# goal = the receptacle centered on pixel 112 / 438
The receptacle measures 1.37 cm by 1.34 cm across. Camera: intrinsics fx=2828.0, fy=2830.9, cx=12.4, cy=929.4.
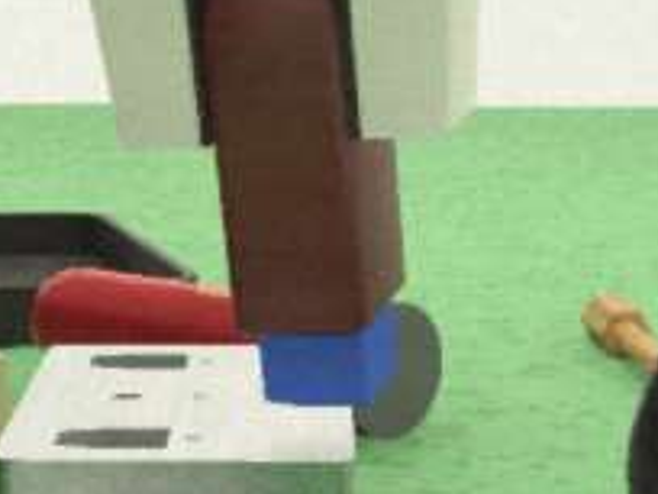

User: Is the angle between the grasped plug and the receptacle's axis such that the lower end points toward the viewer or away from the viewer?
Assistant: away
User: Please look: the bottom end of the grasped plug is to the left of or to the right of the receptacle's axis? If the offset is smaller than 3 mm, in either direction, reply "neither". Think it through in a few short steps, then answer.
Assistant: Lower end at x=329, y=388, receptacle at x=112, y=438
Gap along the axis ≈ 6.1 mm
Pushed straight in, it lands at x=327, y=440
Its miss has a component of 215.2 px to the right
Scale that way ≈ 8.45 px/mm
Offset = 215.2 / 8.45 = 25.5 mm
Answer: right
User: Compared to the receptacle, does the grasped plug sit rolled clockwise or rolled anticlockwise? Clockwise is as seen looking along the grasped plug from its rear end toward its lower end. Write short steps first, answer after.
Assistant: Across its lower end, its midline runs from x=276, y=389 to x=383, y=387
Matched to the receptacle, that would run from x=273, y=394 to x=385, y=382
So it's rolled about 17° clockwise
Answer: clockwise
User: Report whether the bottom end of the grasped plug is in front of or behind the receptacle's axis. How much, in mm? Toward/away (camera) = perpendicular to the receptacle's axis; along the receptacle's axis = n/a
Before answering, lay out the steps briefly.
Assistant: Lower end at x=329, y=388, receptacle at x=112, y=438
Gap along the axis ≈ 6.1 mm
Pushed straight in, it lands at x=327, y=440
Its miss has a component of 1.6 px toward the viewer
Scale that way ≈ 1.53 px/mm
Offset = 1.6 / 1.53 = 1.0 mm
Answer: in front, 1.0 mm
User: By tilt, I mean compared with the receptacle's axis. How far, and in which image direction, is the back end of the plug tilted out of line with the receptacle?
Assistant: 7° to the left
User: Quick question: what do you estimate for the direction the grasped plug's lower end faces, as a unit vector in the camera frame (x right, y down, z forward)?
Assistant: [0.14, 0.87, 0.47]
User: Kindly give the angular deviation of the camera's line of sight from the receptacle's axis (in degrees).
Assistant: 80°
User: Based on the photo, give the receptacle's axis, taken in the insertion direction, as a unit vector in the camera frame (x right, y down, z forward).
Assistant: [0.01, 0.94, 0.34]
